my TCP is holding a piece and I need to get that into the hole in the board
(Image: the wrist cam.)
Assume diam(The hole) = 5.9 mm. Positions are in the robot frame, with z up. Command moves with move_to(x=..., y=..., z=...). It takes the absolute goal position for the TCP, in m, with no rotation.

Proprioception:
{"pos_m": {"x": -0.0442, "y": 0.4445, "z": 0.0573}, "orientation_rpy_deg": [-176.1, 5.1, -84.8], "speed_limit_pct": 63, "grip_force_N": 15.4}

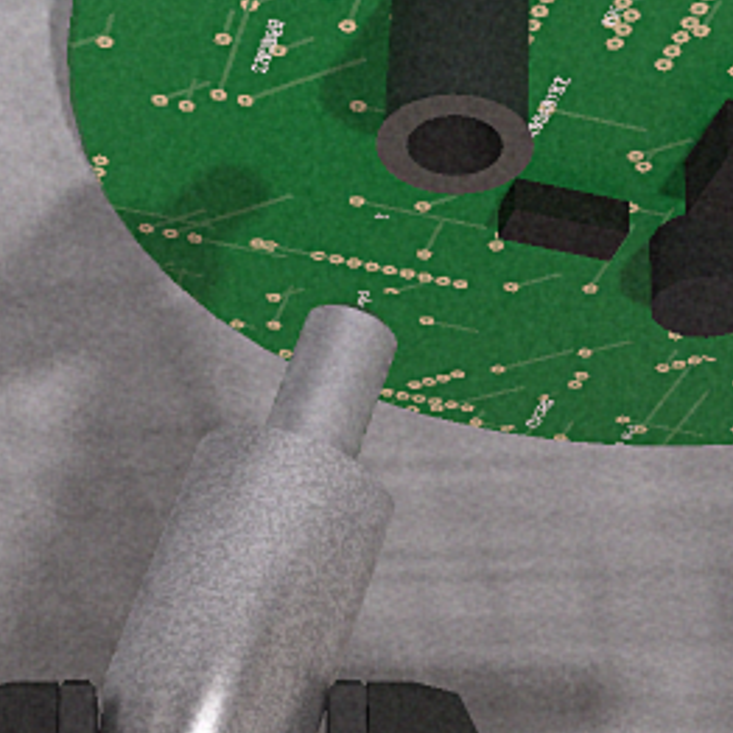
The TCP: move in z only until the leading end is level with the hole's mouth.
move_to(x=-0.0442, y=0.4445, z=0.0434)
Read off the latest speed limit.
63%
